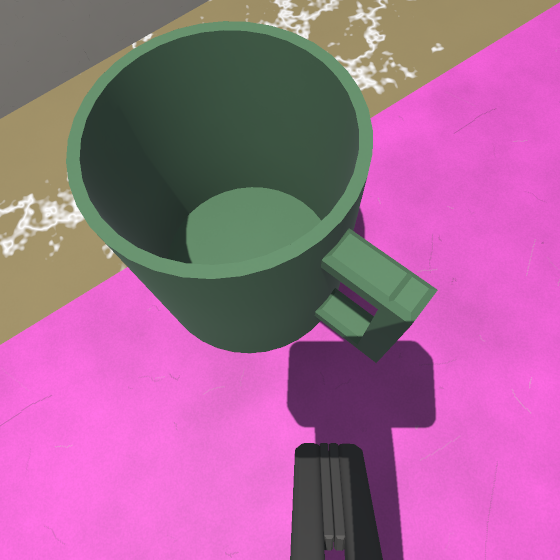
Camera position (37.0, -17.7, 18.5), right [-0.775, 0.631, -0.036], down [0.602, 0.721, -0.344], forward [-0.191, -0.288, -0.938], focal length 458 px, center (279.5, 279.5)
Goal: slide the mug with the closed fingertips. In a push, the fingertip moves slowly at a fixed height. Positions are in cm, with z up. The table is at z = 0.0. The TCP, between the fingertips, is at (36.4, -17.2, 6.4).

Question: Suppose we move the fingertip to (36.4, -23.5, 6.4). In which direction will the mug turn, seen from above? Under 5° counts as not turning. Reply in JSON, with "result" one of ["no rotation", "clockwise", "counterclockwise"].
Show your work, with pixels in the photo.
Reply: The push goes from (328, 449) to (185, 268).
In the photo, it goes mostly up.
The center of mass is at (253, 234). Projected to the push's height, it's at (246, 196).
The push's line passes left of the center of mass.
Pushing up, left of the center of mass, turns it clockwise.
Answer: {"result": "clockwise"}

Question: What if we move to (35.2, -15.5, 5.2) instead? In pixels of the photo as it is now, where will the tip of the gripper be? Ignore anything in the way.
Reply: (400, 471)

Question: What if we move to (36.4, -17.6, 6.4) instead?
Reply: (319, 437)

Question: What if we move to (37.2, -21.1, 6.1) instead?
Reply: (215, 352)

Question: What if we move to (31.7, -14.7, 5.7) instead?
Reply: (524, 408)

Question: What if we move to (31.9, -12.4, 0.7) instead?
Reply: (505, 474)

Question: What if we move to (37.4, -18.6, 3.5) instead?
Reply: (270, 433)

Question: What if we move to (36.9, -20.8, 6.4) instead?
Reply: (226, 351)

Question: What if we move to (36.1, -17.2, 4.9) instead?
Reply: (334, 440)
